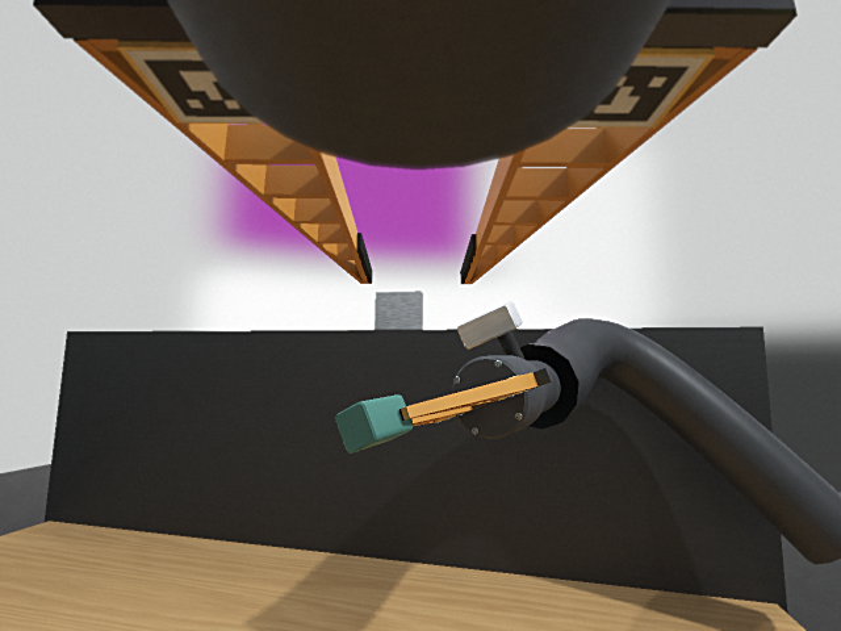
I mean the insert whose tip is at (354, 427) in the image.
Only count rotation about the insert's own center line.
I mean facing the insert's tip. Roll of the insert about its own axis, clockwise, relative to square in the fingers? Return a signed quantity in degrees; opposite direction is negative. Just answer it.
-5
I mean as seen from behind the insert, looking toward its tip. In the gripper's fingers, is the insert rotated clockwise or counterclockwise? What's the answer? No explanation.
Clockwise
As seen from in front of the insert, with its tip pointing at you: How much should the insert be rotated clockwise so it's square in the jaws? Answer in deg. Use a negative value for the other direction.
+5
